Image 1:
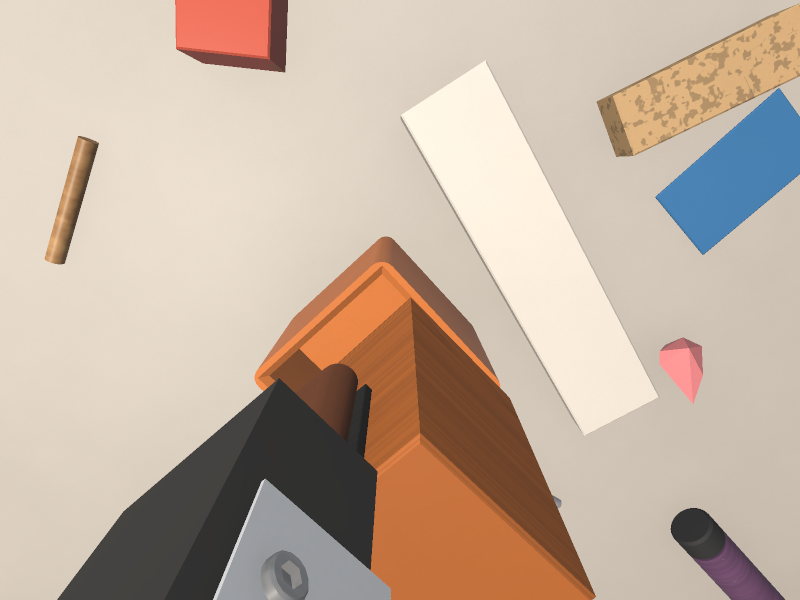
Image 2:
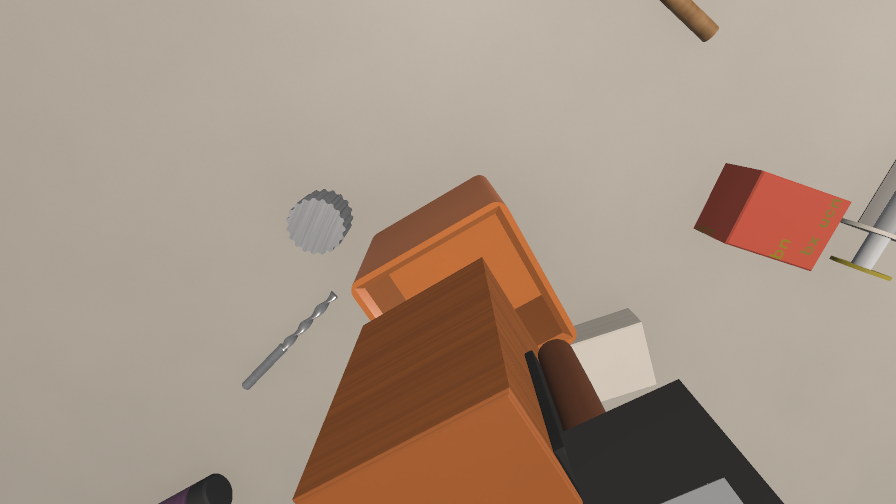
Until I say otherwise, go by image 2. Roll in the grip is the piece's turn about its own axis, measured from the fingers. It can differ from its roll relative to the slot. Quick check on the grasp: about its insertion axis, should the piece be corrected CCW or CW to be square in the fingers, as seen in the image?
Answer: CW
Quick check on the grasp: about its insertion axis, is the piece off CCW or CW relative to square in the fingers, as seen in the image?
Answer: CCW
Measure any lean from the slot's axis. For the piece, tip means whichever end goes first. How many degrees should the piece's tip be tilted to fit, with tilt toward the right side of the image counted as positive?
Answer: -2°
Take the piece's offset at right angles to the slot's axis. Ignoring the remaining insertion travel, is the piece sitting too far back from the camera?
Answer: Yes.
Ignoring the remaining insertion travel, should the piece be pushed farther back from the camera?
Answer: No.
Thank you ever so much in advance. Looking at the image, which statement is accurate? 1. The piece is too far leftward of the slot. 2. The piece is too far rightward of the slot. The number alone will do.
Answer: 1
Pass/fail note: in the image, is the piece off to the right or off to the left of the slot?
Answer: Off to the left
